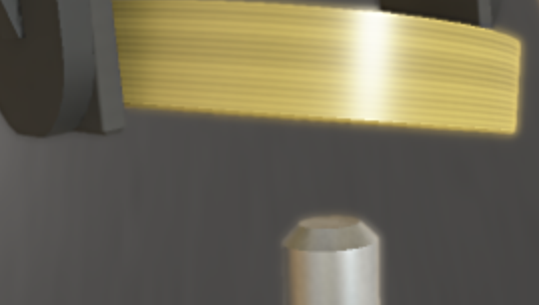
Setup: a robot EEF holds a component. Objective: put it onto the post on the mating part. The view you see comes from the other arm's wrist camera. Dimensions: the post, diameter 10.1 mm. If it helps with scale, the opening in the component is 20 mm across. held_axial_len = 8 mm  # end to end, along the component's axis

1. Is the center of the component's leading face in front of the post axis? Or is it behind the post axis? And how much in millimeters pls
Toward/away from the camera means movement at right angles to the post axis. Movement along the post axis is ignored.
3 mm in front

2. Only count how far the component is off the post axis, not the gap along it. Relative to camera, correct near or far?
Far

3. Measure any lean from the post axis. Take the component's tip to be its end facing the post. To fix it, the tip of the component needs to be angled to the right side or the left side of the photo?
It needs to be angled to the right side.

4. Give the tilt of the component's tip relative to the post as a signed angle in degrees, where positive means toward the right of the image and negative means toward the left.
-7°

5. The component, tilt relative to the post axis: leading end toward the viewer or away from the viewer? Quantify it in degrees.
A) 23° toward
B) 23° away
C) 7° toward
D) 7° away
C

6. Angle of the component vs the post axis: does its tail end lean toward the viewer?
no

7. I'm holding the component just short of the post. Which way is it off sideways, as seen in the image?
Left.

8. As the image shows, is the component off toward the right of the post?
No
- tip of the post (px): [329, 221]
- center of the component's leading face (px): [270, 118]
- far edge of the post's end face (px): [328, 215]
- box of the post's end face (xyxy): [298, 215, 360, 229]
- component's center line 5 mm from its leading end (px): [273, 67]
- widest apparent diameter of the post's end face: 62 px
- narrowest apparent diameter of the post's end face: 14 px
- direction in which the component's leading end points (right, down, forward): [-0.08, 0.99, -0.06]
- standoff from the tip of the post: 11 mm
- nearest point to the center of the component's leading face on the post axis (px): [325, 112]
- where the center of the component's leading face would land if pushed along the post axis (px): [275, 230]
